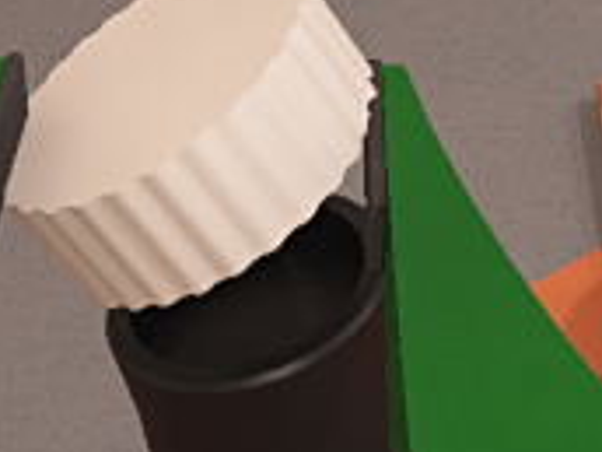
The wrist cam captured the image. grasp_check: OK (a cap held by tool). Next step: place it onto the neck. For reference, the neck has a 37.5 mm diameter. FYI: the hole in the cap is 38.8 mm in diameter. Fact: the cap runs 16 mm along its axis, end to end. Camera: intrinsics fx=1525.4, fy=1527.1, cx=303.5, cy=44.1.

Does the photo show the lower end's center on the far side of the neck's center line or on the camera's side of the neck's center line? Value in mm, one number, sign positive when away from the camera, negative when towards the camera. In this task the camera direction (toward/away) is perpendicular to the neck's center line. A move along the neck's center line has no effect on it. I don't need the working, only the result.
-1.4

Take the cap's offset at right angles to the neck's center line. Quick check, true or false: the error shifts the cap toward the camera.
True

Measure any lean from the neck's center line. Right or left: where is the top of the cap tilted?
left

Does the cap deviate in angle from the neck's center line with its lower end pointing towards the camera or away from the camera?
Towards

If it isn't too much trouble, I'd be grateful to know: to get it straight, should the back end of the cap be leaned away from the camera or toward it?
Toward

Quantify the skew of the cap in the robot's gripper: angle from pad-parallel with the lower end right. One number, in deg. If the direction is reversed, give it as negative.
+32.5
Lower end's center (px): (222, 170)
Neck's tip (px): (245, 278)
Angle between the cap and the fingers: 89.9°
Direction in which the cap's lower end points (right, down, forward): [0.53, 0.73, 0.44]
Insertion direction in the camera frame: [0.26, 0.83, 0.50]

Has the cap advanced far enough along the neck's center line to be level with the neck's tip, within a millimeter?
No
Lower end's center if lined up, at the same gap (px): (205, 169)
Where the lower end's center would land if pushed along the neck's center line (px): (262, 279)
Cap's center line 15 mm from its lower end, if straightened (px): (185, 67)
